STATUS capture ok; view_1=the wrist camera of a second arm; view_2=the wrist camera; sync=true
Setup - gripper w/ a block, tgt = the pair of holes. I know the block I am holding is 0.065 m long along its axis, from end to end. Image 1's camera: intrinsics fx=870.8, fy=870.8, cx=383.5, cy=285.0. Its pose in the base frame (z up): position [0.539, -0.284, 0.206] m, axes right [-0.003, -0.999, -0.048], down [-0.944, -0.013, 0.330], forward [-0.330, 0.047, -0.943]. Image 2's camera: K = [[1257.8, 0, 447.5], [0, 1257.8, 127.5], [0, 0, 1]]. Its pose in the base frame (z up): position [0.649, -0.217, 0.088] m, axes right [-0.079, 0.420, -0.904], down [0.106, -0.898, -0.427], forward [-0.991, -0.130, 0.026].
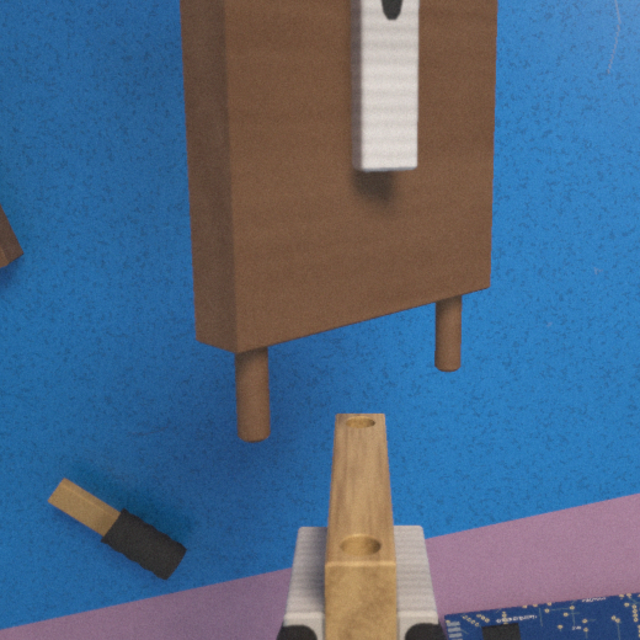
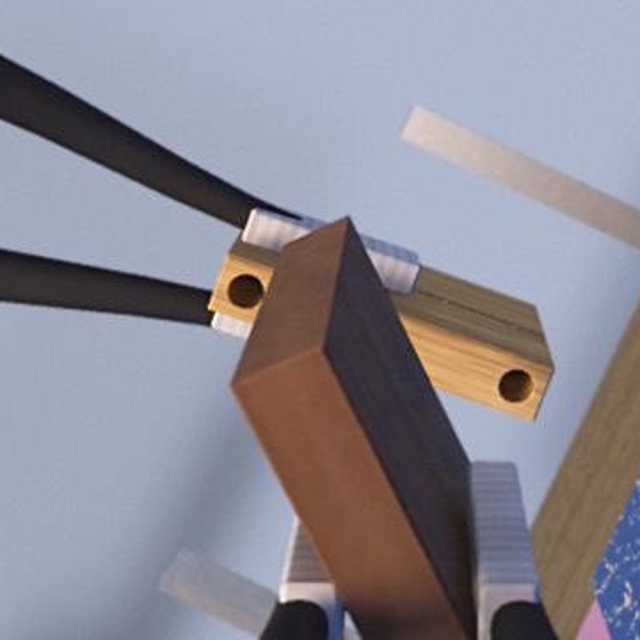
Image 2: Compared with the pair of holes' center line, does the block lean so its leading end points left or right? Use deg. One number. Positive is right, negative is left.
-1
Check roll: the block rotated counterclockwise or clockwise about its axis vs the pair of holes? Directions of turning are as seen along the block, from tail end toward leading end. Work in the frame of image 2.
clockwise
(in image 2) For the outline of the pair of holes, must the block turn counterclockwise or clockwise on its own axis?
counterclockwise
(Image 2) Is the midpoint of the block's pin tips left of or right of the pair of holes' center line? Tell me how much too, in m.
0.0039 m right
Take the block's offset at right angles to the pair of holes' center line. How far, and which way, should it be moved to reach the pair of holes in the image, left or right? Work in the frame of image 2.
3.9 mm left
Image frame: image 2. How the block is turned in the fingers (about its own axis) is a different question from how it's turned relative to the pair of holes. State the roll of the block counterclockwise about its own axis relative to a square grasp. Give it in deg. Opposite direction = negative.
26
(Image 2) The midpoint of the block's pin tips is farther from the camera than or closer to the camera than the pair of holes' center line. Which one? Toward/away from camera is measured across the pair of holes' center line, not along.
farther
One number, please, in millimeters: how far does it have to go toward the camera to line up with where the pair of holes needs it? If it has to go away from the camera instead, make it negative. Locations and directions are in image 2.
+1.5 mm
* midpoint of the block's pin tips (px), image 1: [361, 399]
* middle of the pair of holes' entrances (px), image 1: [360, 473]
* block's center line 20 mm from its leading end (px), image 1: [360, 275]
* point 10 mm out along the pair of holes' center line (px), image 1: [360, 413]
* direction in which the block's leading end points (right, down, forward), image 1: [0.00, 0.98, 0.21]
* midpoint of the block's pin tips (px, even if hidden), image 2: [407, 375]
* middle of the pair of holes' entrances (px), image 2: [382, 339]
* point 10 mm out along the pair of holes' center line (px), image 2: [380, 362]
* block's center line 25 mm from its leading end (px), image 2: [408, 446]
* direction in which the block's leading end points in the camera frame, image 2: [-0.03, -0.15, 0.99]
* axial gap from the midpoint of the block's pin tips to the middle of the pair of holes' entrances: 0.0106 m
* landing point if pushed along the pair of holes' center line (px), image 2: [408, 350]
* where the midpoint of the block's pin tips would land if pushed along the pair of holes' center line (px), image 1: [361, 462]
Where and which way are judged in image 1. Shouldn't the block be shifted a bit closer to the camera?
Yes
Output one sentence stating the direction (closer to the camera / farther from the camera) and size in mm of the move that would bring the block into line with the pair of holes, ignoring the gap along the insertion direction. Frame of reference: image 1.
Move it 4.2 mm closer to the camera.
